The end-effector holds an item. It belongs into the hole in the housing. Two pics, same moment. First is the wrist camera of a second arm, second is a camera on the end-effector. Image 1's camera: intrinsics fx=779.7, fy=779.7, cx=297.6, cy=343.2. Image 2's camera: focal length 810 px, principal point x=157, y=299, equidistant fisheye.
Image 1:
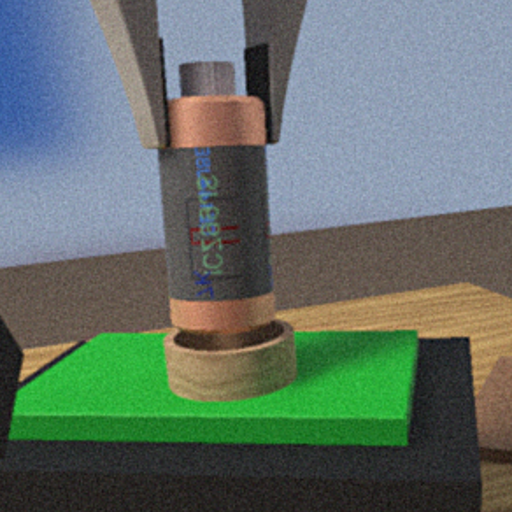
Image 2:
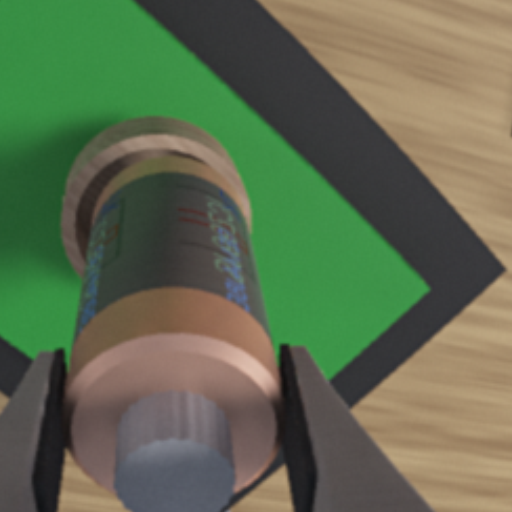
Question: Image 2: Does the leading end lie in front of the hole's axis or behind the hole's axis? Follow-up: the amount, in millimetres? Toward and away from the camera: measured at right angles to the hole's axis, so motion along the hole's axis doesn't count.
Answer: 2.1 mm in front

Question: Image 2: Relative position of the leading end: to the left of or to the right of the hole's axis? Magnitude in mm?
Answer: 3.3 mm right

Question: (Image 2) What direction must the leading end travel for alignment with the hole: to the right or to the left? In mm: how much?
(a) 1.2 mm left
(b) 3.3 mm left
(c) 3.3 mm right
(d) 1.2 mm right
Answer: b

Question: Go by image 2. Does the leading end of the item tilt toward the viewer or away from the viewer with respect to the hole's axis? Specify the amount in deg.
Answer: 2 degrees toward

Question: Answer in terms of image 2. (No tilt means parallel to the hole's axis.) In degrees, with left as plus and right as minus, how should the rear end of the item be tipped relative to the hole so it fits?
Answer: -4°

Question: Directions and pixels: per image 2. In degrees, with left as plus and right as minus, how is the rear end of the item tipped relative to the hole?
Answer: +4°
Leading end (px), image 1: x=224, y=324
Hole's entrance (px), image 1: x=229, y=333
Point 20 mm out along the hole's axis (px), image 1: x=224, y=282
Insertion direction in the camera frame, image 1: [0.07, 0.95, 0.30]
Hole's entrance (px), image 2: x=156, y=226
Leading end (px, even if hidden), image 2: x=169, y=224
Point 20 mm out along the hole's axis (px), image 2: x=161, y=259
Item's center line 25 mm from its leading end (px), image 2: x=170, y=272
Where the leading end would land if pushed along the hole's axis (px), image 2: x=168, y=217
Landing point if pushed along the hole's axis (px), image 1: x=225, y=336
